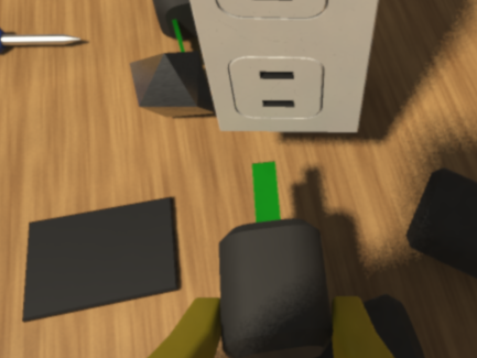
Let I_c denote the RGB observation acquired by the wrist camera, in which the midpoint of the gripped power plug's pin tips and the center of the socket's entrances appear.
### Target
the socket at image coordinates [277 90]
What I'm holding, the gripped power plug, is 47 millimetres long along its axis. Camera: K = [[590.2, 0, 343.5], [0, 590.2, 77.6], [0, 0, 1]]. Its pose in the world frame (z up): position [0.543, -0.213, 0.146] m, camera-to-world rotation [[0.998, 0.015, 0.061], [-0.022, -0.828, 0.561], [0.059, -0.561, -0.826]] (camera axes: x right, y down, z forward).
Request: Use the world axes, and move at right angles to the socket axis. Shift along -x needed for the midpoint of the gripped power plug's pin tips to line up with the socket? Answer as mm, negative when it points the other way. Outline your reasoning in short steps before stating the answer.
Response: Move right ≈ 2.2 mm, along [1.00, 0.00, -0.07]
Move to the far side ≈ -29.3 mm, along [-0.07, 0.00, -1.00]
x: 2.2 × 1.0 + -29.3 × -0.07 = 4.3 mm
So: -4.3
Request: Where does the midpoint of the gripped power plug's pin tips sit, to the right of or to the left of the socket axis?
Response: left
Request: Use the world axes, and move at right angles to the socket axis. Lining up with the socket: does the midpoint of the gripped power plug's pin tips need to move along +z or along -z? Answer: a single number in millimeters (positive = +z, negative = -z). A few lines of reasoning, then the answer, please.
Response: Move right ≈ 2.2 mm, along [1.00, 0.00, -0.07]
Move to the far side ≈ -29.3 mm, along [-0.07, 0.00, -1.00]
z: 2.2 × -0.07 + -29.3 × -1.0 = 29.1 mm
So: 29.1
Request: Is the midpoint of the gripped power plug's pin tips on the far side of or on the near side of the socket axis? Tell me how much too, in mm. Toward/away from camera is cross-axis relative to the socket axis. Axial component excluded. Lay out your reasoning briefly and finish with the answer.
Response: Tip at [264, 172], socket at [277, 90]
Gap along the axis ≈ 8.5 mm
Pushed straight in, it lands at [266, 145]
Its miss has a component of 55.5 px to the far side
Scale that way ≈ 1.9 px/mm
Offset = 55.5 / 1.9 = 29.2 mm
So: 29.2 mm to the far side
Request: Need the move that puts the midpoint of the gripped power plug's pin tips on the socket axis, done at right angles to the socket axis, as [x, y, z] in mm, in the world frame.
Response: [4.2, 0.0, 29.1]
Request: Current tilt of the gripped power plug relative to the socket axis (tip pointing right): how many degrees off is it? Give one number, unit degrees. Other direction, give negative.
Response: -7
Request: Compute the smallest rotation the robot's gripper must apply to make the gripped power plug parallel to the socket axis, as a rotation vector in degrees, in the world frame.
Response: [0, 0, -7]
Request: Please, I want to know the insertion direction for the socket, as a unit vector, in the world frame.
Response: [0.00, 1.00, 0.00]
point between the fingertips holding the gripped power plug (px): [277, 316]
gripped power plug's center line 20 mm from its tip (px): [270, 243]
